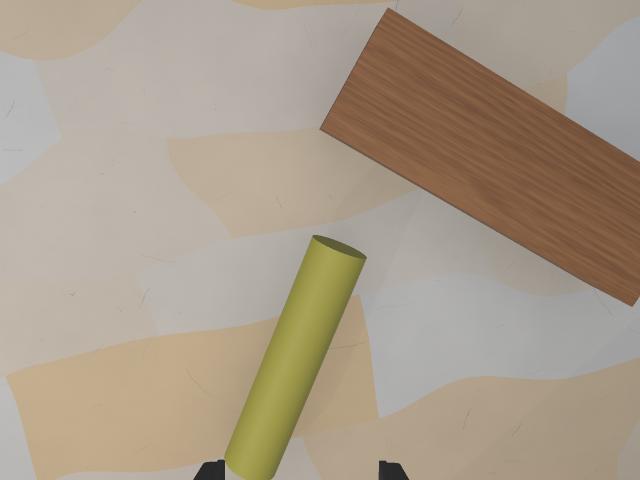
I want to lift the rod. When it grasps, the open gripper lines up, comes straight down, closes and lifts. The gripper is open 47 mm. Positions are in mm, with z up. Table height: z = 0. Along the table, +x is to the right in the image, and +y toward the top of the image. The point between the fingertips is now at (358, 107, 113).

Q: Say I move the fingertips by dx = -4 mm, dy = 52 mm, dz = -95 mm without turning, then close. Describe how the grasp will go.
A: A finger hits the rod on the way in.

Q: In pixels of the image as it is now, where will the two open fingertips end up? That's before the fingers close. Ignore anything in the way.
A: (242, 245) and (344, 246)

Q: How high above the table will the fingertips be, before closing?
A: 18 mm

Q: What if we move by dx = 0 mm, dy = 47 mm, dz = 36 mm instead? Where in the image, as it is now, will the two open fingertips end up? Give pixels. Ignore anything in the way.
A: (193, 377) and (401, 379)

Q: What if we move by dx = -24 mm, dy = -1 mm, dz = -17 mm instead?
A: (162, 444) and (302, 445)

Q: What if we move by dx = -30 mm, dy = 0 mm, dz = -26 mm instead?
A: (149, 428) and (283, 429)

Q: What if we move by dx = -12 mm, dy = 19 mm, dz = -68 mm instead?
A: (218, 332) and (329, 334)
